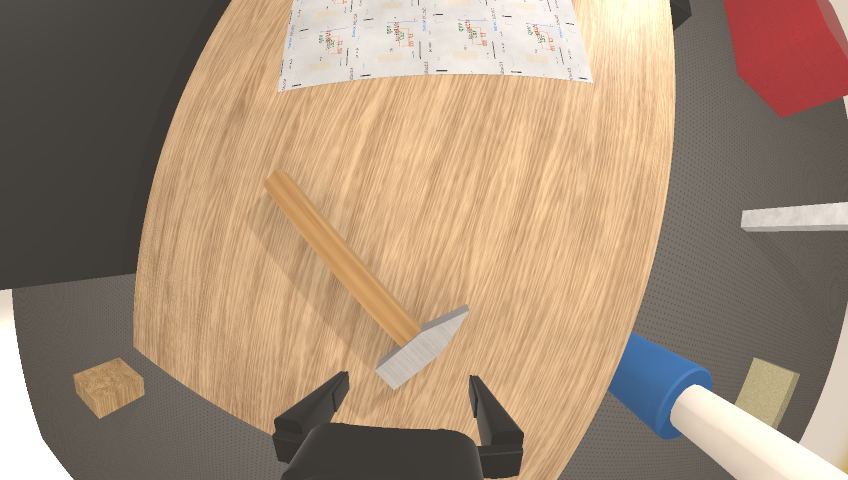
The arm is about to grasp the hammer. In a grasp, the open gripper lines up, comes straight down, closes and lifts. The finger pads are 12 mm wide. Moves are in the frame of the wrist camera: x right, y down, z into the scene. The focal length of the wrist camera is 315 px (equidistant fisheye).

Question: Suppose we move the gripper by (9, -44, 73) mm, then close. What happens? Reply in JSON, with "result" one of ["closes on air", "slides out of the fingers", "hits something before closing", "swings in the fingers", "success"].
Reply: {"result": "hits something before closing"}

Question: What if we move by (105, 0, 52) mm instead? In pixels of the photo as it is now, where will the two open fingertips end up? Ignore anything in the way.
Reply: (508, 349) and (589, 342)

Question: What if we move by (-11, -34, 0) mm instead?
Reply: (326, 323) and (449, 327)
